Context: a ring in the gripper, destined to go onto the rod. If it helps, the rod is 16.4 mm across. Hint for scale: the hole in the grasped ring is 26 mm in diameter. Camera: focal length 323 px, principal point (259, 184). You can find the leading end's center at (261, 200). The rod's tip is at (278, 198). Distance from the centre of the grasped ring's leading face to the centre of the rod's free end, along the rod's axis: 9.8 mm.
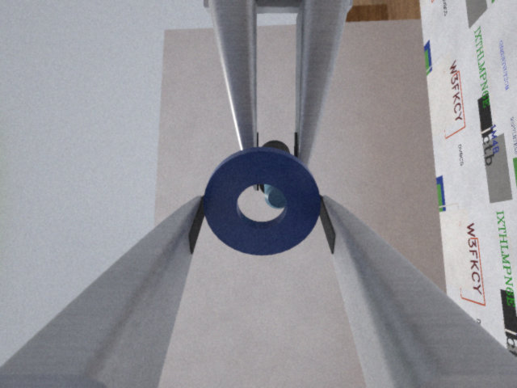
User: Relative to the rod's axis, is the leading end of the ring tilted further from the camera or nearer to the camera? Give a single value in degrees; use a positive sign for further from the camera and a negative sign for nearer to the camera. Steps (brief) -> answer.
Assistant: If it were straight, the ring would be seen about 28° from end-on
It's seen about 27° from end-on
Its back end leans 28 - 27 = 1° nearer to the camera, so its leading end points further from the camera
Final answer: +1

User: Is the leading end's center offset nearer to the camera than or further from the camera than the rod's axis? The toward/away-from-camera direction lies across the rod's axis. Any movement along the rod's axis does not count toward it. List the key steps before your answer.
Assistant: Leading end at (261, 200), rod at (278, 198)
Gap along the axis ≈ 9.8 mm
Pushed straight on, it lands at (261, 192)
Its miss has a component of 6.6 px nearer to the camera
Scale that way ≈ 1.58 px/mm
Offset = 6.6 / 1.58 = 4.2 mm
Final answer: nearer

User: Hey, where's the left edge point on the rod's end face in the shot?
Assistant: (268, 198)

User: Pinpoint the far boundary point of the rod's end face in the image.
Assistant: (279, 207)

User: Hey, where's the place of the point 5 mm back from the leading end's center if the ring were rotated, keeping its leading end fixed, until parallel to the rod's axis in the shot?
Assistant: (261, 205)
